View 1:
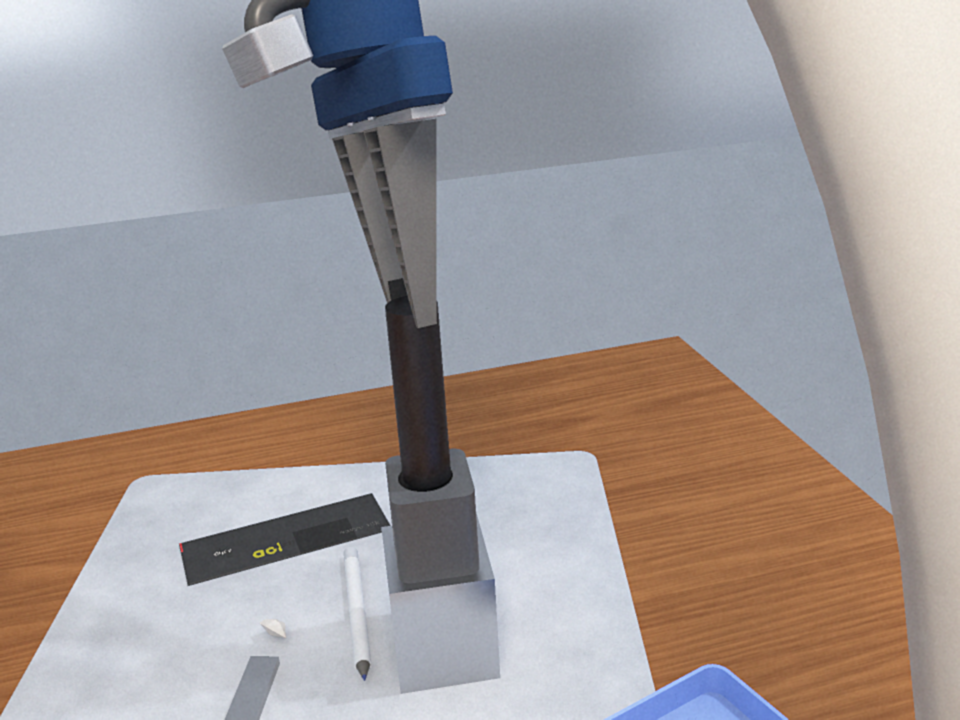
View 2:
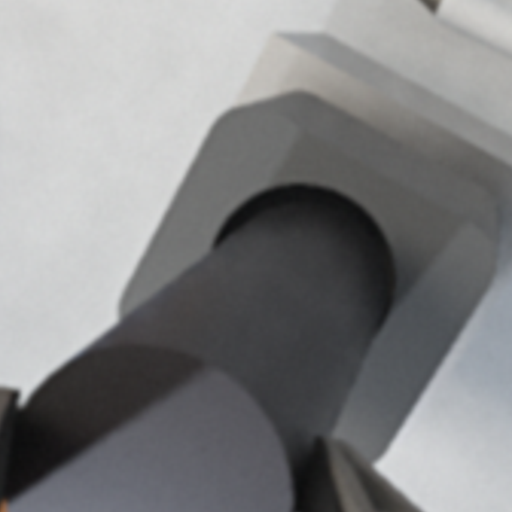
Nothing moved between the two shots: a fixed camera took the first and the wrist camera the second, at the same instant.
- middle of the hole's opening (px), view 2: [299, 277]
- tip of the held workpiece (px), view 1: [426, 474]
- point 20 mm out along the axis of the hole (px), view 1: [422, 448]
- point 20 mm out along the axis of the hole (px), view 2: [281, 298]
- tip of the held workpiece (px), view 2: [303, 286]
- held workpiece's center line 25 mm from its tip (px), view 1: [423, 439]
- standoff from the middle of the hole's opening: 0.3 mm
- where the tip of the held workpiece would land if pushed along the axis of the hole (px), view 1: [426, 475]
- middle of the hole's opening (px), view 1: [425, 476]
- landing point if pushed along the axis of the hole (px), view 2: [303, 286]

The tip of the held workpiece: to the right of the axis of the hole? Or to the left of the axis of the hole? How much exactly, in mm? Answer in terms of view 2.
0.7 mm right

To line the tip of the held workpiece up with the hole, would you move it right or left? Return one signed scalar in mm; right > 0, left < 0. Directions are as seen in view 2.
-0.7
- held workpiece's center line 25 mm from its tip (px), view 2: [281, 314]
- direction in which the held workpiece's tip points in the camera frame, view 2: [0.25, -0.19, 0.95]

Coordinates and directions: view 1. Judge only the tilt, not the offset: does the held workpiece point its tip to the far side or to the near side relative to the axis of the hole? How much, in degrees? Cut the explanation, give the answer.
0°
